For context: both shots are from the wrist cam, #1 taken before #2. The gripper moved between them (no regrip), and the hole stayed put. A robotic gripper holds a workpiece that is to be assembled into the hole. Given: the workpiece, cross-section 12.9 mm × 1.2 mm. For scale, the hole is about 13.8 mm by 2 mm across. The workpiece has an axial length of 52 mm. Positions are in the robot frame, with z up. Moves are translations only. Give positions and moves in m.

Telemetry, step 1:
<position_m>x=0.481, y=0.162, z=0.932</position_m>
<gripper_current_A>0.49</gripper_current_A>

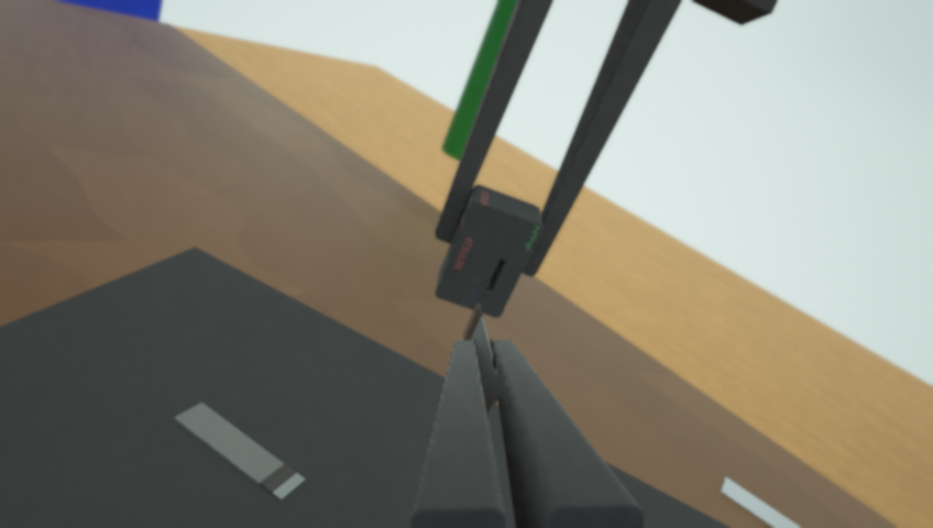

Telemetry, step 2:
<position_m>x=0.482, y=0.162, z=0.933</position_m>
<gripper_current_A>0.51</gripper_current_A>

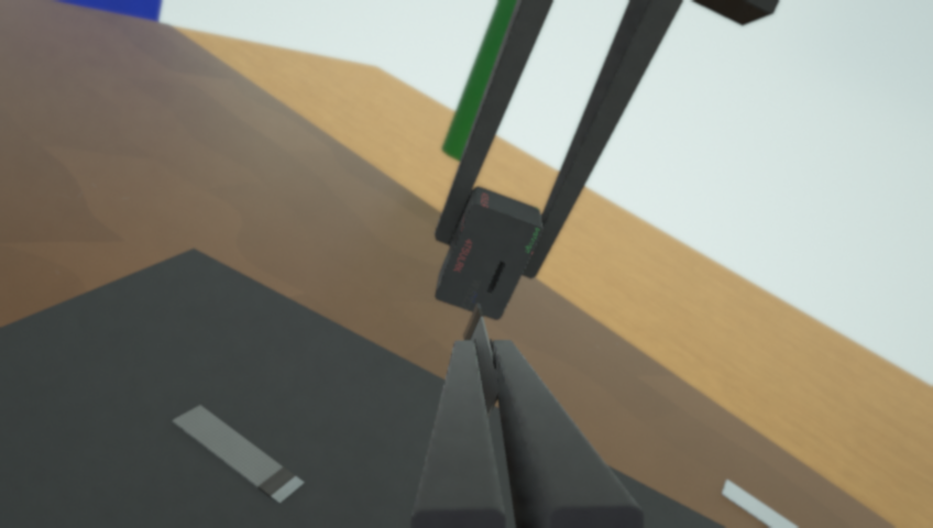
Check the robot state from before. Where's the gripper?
x=0.482, y=0.162, z=0.933

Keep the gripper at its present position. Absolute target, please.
x=0.482, y=0.162, z=0.933
